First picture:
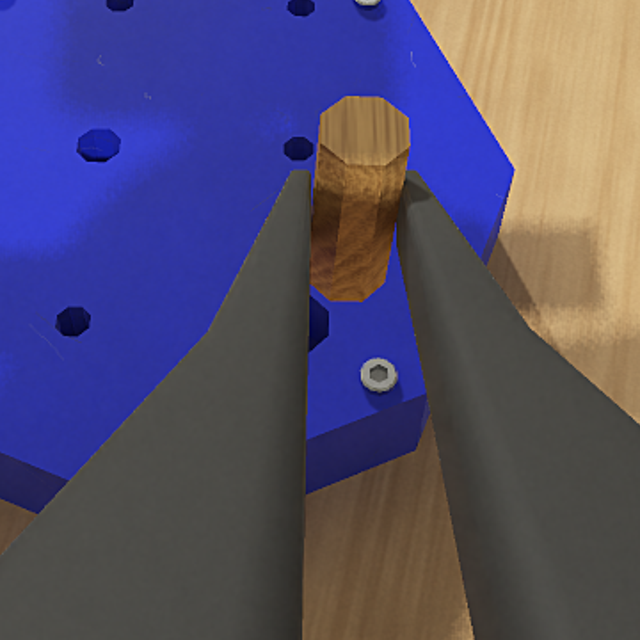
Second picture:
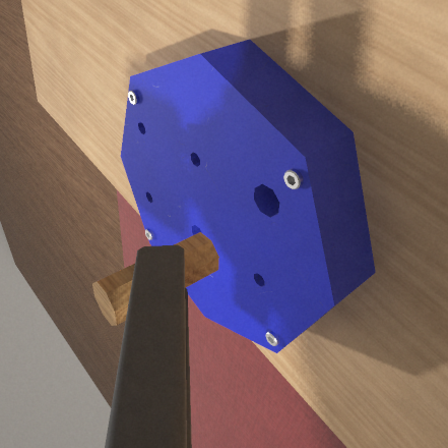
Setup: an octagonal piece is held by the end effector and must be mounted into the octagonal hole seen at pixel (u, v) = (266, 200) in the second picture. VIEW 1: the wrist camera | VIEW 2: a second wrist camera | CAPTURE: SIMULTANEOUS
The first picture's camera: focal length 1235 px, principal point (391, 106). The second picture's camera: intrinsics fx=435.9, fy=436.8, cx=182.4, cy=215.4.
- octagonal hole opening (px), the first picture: (295, 323)
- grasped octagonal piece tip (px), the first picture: (345, 268)
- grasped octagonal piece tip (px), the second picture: (205, 252)
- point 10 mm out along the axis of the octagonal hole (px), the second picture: (245, 212)
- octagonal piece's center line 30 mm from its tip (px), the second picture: (111, 300)
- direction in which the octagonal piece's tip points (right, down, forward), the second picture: [0.81, -0.36, 0.47]
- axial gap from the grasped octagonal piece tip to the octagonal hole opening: 39 mm
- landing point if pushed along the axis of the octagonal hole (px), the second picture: (296, 199)
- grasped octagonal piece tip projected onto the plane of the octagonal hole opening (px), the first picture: (335, 386)

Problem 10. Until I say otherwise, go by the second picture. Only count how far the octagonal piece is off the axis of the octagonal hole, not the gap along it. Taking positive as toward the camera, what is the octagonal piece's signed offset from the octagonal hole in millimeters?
+14 mm

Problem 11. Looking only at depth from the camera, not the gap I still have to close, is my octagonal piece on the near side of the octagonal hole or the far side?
It's on the near side.

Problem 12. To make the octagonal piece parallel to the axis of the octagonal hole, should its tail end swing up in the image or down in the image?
down

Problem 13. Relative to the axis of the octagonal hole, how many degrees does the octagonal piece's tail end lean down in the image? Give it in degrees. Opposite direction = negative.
-3

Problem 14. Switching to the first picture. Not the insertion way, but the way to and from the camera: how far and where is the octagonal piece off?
12 mm too close to the camera
